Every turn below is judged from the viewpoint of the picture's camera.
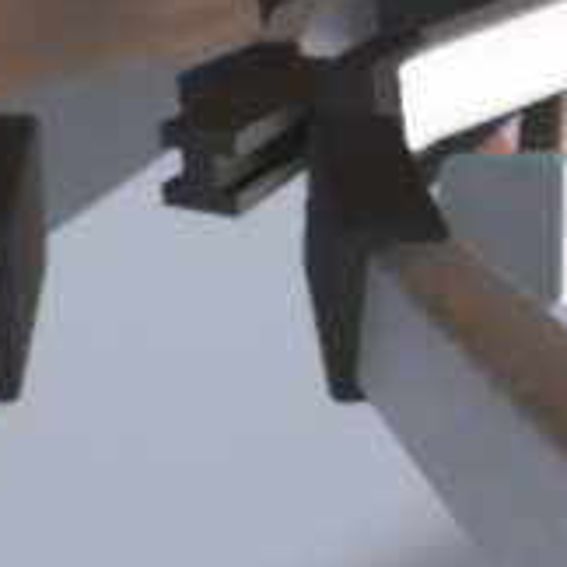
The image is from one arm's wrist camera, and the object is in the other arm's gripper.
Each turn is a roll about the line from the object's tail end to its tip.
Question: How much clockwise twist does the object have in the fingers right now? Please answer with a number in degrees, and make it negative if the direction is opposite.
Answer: 8

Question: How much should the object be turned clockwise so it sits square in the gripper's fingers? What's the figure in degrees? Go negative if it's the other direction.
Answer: -8
